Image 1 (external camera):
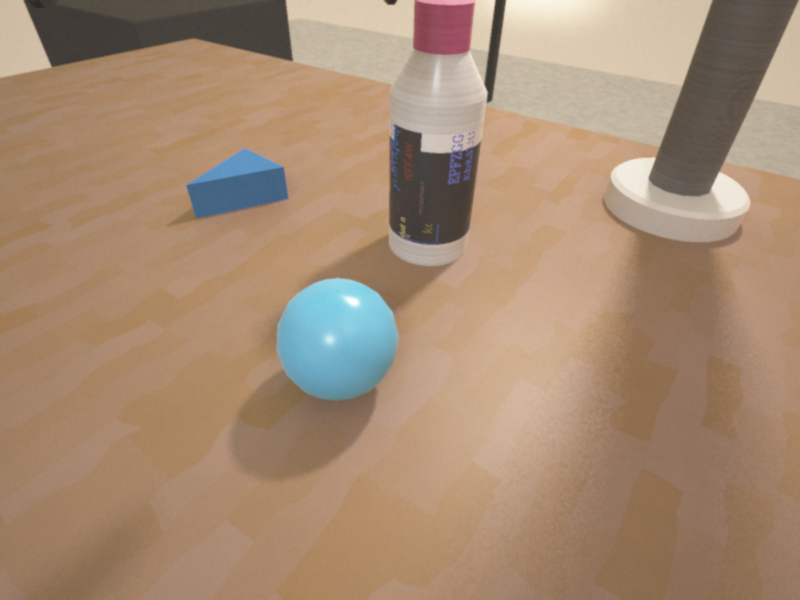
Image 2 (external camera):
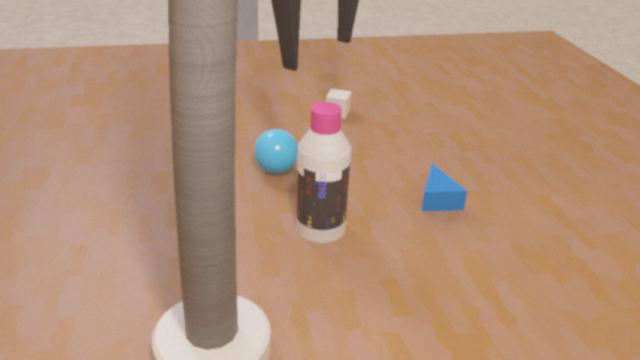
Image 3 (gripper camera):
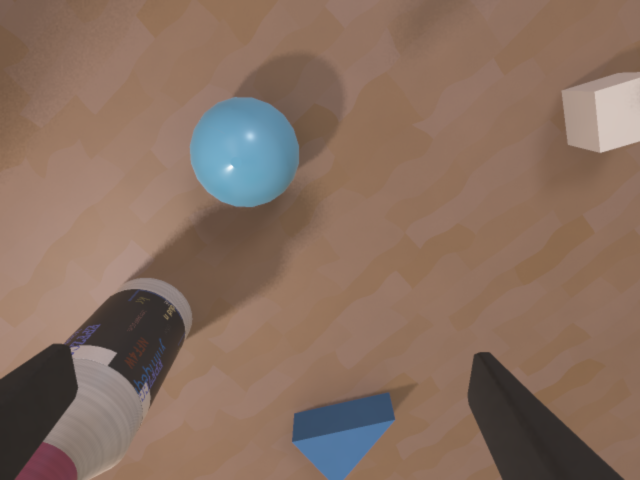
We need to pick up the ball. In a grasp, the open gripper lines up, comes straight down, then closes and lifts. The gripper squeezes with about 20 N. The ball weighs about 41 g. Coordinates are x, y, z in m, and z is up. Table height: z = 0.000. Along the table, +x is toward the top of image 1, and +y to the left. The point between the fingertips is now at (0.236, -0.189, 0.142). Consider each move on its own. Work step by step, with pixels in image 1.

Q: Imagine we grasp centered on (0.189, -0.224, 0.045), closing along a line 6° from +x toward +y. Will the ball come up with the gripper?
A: Open fingertips: (339, 253) and (341, 449)
Their height above the table: 0.045 m
Way in: clear.
The fingers overlap it by 0.005 m from their tips.
They meet a corner or a slope.
That's too steep for friction to hold.
Answer: No.

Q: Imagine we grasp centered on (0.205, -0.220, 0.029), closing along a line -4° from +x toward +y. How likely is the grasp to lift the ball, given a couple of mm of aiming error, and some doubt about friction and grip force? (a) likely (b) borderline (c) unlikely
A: Open fingertips: (312, 434) and (354, 261)
Their height above the table: 0.029 m
Way in: clear.
The fingers overlap it by 0.021 m from their tips.
Width at the pads: 0.049 m
Once gripped, the pads press on it about 10° from head-on.
Weight: about 41 g
Center of mass: (338, 339), 0.000 m horizontally from the middle of where it's gripped
The pads can hold that.
Answer: a

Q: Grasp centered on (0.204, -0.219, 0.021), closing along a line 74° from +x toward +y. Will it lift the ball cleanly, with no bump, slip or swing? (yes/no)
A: Open fingertips: (233, 323) and (451, 372)
Their height above the table: 0.021 m
Way in: clear.
The fingers overlap it by 0.030 m from their tips.
Width at the pads: 0.050 m
Once gripped, the pads press on it head-on.
Weight: about 41 g
Center of mass: (338, 339), 0.001 m horizontally from the middle of where it's gripped
The pads can hold that.
Answer: yes

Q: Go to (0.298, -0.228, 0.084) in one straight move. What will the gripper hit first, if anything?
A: Path of the gripper's tip: (227, 2) to (366, 119)
Height above the table: 0.142 m to 0.084 m
After 0.067 m, a finger hits the bottle at (447, 83).
Answer: The bottle

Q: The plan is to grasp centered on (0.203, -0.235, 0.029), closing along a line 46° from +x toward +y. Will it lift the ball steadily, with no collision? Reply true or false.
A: Open fingertips: (300, 282) and (467, 404)
Their height above the table: 0.029 m
Way in: clear.
The fingers overlap it by 0.022 m from their tips.
Width at the pads: 0.048 m
Once gripped, the pads press on it about 20° from head-on.
Weight: about 41 g
Center of mass: (338, 339), 0.009 m horizontally from the middle of where it's gripped
The pads can hold that.
Answer: true

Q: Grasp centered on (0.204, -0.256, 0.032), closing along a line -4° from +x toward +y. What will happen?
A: Open fingertips: (420, 433) and (427, 260)
Their height above the table: 0.032 m
Way in: clear.
Between the pads: nothing. They close 0.004 m to the side of it.
Answer: The fingers miss it, and close on air.
